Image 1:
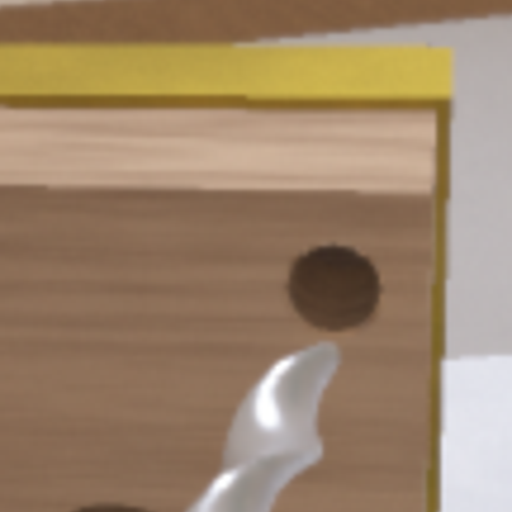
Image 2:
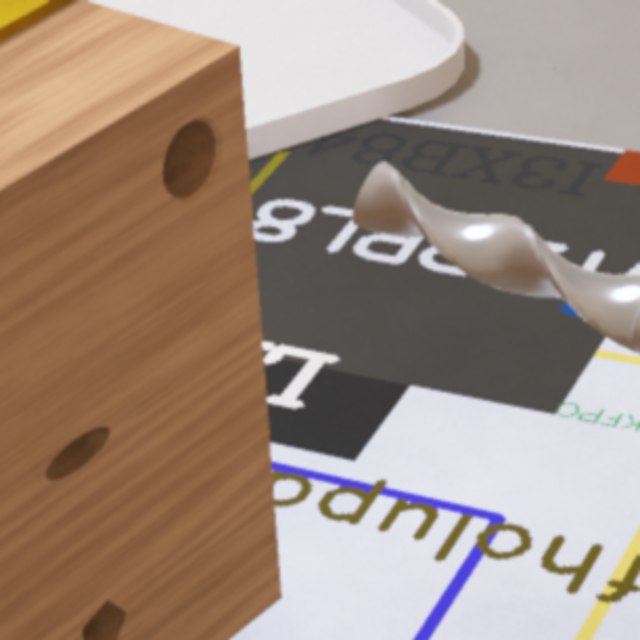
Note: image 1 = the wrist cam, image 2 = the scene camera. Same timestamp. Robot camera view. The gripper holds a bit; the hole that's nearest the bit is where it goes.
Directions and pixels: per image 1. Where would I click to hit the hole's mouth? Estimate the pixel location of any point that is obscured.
x=333, y=290

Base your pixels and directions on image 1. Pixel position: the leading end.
x=308, y=373

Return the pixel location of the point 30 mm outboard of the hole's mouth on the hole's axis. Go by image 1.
x=316, y=380

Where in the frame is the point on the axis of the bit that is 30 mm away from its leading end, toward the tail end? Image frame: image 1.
x=251, y=494

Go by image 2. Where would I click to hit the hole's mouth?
x=192, y=160

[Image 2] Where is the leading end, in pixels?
x=369, y=193

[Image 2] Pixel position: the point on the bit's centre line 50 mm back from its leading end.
x=615, y=301

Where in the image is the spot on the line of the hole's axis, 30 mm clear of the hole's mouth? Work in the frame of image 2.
x=327, y=206

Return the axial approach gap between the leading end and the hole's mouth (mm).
39 mm

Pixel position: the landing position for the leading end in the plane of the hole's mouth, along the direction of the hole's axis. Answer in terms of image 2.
x=189, y=133

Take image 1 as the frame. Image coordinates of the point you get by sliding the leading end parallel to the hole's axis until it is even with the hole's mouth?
x=332, y=257

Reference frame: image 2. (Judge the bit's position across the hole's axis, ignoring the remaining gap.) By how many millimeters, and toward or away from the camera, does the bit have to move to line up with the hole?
3 mm away from the camera.

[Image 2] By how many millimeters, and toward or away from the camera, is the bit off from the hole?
3 mm toward the camera.

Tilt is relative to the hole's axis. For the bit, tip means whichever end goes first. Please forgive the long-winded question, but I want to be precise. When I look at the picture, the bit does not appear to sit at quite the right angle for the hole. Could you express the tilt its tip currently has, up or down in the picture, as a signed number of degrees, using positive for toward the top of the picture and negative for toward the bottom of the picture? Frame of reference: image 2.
+4°

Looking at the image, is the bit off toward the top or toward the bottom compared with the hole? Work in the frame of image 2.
It's off toward the top of the image.

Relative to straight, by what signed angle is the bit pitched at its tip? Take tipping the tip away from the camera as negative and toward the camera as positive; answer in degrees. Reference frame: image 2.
-5°

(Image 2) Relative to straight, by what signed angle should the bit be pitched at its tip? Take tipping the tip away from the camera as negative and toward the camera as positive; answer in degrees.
+5°
